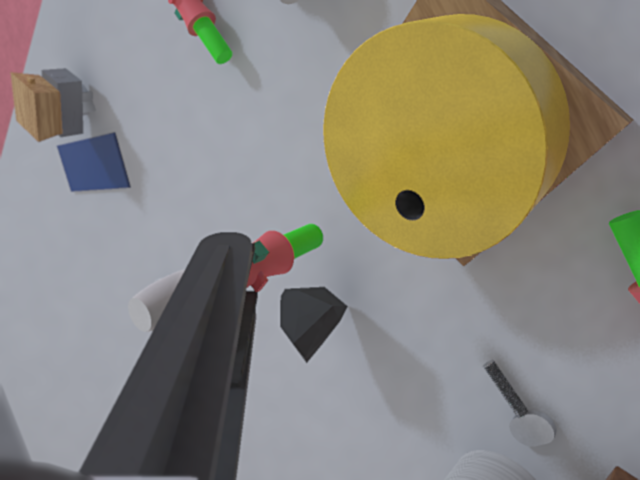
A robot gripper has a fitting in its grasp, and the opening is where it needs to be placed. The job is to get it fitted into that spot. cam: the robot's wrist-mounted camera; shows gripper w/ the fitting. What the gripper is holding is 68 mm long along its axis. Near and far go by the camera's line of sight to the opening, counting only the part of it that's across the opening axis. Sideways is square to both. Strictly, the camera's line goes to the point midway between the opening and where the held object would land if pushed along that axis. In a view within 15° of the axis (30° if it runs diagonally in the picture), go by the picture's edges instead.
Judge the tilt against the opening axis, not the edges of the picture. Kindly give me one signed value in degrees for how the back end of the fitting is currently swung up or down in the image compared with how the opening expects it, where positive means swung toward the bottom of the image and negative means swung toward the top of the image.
-5.3°
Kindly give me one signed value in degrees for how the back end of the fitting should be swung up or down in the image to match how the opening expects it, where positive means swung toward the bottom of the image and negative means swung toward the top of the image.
+5.3°
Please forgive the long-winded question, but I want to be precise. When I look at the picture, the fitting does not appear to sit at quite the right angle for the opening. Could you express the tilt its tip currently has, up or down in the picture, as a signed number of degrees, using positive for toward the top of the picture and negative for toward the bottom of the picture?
-5.3°
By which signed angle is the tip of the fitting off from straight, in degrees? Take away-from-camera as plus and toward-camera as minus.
+4.6°
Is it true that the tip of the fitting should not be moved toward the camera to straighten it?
No
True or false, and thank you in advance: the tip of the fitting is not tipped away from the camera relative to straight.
False
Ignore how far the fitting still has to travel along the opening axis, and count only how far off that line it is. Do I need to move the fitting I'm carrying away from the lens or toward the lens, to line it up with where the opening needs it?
I need to move it toward the lens.
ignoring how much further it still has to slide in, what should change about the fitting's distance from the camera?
make it closer
